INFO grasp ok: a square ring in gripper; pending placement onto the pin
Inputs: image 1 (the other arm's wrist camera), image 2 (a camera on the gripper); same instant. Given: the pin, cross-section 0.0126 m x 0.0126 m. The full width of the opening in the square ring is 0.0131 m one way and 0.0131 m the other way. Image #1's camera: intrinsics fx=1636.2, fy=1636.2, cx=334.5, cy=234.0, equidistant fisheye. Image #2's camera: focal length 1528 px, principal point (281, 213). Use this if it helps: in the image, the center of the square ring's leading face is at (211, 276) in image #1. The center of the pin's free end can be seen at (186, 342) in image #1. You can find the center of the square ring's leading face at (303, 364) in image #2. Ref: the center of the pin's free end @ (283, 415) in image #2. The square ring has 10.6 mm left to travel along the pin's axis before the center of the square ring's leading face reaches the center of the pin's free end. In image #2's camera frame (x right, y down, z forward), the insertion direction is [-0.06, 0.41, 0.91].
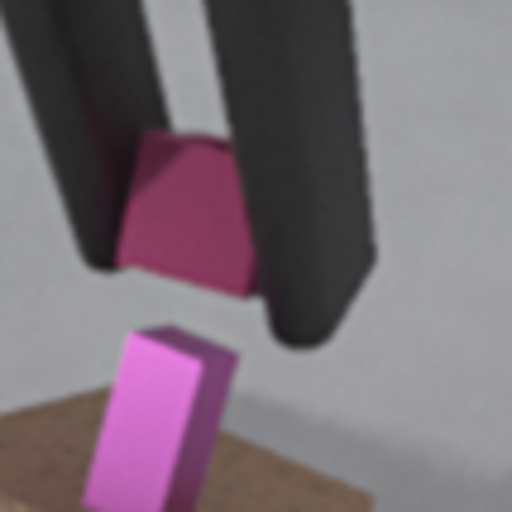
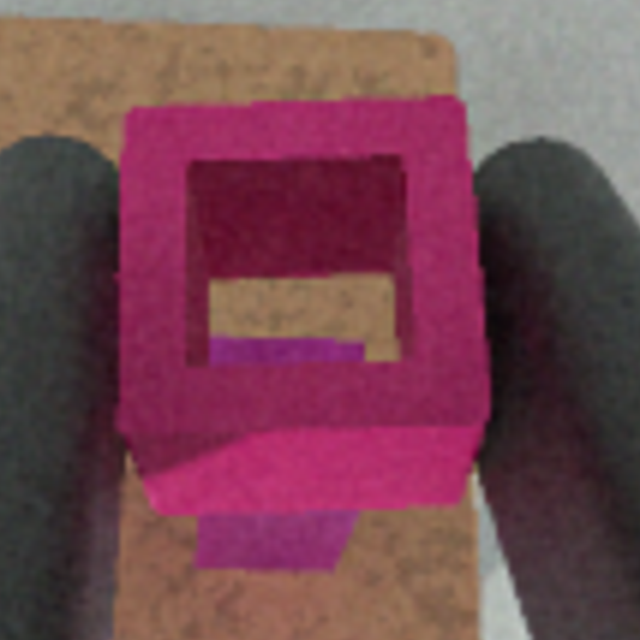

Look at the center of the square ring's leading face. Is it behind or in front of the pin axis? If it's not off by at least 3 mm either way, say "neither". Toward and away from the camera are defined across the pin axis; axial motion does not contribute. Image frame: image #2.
neither
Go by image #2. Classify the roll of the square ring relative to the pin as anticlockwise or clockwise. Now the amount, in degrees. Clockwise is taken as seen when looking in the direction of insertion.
2 degrees anticlockwise
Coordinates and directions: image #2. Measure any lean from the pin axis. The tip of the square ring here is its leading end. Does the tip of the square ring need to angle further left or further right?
Further left
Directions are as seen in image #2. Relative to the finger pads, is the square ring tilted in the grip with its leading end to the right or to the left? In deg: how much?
5 degrees right
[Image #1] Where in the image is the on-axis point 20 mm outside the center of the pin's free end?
(222, 213)
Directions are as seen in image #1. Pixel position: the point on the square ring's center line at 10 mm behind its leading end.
(225, 209)
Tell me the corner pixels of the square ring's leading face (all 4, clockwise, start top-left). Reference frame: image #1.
(114, 263), (181, 253), (304, 288), (245, 302)
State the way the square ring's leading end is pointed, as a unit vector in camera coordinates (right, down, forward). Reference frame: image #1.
[-0.21, 0.97, 0.14]
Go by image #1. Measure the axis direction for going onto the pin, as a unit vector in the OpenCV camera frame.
[-0.28, 0.94, 0.17]
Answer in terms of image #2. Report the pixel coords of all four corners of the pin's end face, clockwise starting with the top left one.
(203, 335), (364, 340), (366, 498), (197, 494)
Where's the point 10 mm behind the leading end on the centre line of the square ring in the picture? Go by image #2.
(301, 313)
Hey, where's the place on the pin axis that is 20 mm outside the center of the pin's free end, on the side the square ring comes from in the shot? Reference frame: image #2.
(302, 324)
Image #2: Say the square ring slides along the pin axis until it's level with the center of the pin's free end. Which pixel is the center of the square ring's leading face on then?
(293, 408)
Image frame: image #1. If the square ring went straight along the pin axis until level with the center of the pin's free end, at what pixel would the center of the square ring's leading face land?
(192, 344)
